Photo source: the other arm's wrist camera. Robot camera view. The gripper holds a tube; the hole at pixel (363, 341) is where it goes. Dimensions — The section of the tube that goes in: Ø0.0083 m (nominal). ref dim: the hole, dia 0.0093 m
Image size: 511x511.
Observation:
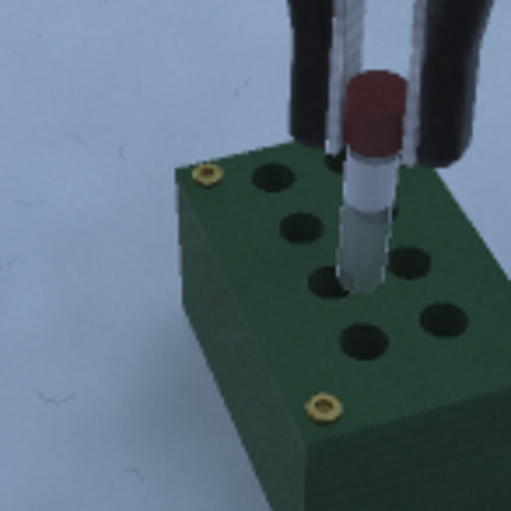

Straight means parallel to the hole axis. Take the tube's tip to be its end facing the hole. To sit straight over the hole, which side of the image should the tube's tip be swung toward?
Right
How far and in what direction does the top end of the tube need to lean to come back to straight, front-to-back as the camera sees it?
5° away from the camera
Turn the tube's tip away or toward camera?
toward
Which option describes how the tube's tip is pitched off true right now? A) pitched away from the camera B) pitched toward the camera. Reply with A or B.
A
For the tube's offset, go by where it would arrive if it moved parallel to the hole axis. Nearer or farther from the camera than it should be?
nearer
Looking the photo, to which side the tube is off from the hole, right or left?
Left
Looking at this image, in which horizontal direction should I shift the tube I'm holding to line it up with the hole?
To the right.
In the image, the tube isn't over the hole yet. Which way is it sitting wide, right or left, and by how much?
Left, 1 mm
